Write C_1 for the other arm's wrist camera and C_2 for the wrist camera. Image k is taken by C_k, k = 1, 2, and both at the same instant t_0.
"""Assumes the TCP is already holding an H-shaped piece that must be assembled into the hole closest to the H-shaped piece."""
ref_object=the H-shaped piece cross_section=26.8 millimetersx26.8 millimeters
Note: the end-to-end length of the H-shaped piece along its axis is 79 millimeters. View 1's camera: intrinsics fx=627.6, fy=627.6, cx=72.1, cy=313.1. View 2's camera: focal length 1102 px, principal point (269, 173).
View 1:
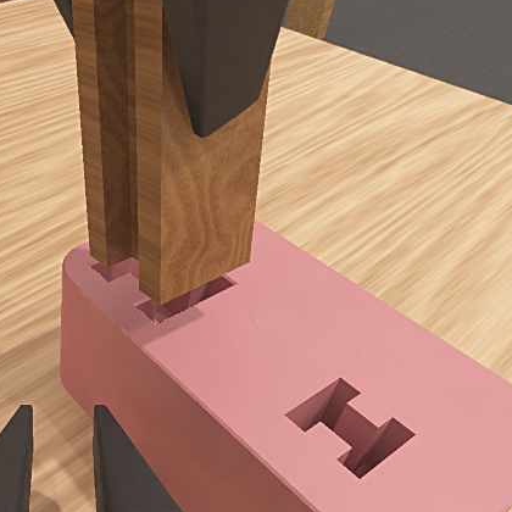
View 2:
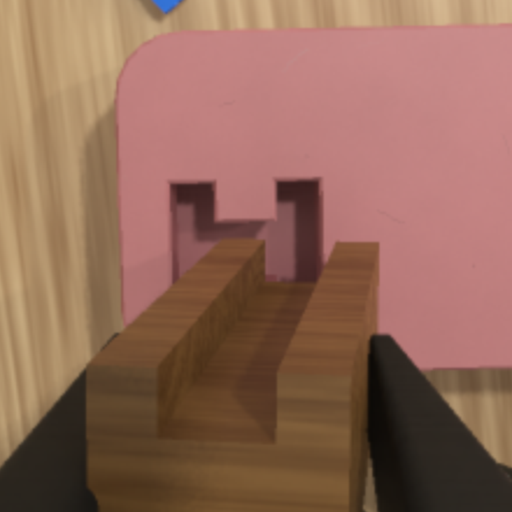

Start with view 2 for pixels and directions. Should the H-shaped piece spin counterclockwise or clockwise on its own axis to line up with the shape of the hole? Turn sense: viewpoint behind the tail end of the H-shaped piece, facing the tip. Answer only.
counterclockwise

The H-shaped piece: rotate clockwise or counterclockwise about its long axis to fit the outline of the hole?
counterclockwise

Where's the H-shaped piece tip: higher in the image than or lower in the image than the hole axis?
lower

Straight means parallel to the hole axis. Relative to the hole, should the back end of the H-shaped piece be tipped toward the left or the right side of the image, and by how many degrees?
Toward the right side, 8.5 degrees

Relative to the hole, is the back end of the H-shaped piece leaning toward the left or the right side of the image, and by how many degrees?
Toward the left side, 8.5 degrees

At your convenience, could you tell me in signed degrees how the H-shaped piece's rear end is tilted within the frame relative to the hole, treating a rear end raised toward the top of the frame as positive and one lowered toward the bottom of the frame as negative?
-1.6°

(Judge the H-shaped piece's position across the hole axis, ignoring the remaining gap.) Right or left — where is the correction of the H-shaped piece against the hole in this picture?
Left

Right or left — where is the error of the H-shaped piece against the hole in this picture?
Right

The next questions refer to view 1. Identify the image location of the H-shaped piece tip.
(167, 258)

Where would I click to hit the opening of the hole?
(161, 273)

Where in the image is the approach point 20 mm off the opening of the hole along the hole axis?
(171, 211)

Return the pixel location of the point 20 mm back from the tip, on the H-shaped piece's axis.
(168, 181)

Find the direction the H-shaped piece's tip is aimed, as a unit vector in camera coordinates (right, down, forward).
[0.08, 0.80, 0.60]

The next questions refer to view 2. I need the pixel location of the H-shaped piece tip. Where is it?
(299, 317)

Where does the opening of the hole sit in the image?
(246, 256)

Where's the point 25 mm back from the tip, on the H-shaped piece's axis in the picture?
(282, 356)

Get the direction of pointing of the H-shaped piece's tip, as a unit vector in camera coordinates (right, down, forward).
[0.13, -0.10, 0.99]

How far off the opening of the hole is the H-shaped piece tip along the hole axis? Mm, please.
15 mm

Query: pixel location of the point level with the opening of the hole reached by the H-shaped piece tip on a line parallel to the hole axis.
(296, 301)

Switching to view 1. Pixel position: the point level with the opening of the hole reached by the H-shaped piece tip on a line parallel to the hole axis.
(160, 304)

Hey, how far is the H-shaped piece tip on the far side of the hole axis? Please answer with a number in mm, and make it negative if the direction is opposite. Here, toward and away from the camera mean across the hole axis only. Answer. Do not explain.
-12

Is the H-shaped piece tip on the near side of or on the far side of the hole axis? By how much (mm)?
near side, 12 mm
